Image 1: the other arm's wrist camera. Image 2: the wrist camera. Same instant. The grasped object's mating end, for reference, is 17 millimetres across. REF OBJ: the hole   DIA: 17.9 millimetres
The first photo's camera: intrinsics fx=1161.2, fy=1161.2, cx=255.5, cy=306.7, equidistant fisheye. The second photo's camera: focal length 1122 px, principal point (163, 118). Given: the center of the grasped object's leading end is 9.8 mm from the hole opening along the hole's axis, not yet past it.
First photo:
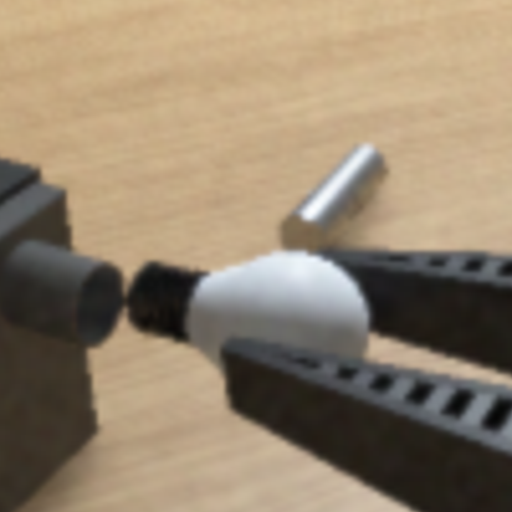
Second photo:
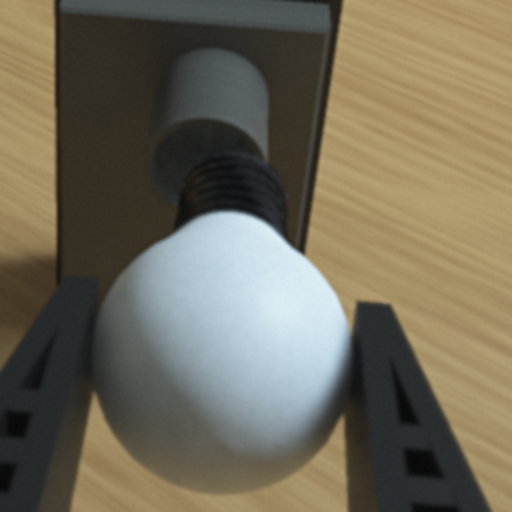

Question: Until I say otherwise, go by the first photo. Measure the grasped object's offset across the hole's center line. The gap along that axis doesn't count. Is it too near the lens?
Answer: No
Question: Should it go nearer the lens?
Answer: Yes
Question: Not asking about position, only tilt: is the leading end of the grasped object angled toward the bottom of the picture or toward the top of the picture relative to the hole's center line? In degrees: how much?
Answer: Down, 2.1°
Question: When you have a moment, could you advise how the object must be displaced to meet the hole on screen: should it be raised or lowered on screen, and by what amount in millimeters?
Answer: Lowered, 5.1 mm
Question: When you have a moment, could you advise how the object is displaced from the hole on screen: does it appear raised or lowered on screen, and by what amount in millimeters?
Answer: Raised, 5.1 mm
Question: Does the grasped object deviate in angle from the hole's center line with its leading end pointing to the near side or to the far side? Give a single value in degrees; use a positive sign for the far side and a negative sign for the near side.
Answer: 2.7
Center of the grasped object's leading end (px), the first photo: (146, 296)
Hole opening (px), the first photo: (99, 306)
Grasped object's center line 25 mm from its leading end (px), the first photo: (241, 319)
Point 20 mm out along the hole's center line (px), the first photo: (173, 328)
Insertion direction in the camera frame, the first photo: [-0.87, -0.25, 0.43]
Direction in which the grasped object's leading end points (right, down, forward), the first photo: [-0.86, -0.20, 0.48]
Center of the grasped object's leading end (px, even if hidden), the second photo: (233, 195)
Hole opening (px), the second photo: (204, 169)
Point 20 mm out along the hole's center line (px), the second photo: (197, 248)
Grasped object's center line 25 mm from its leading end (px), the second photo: (225, 297)
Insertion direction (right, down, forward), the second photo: [0.09, -0.55, 0.83]
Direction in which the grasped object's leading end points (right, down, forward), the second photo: [0.10, -0.50, 0.86]
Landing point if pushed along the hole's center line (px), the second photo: (235, 159)
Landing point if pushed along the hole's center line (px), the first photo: (111, 285)
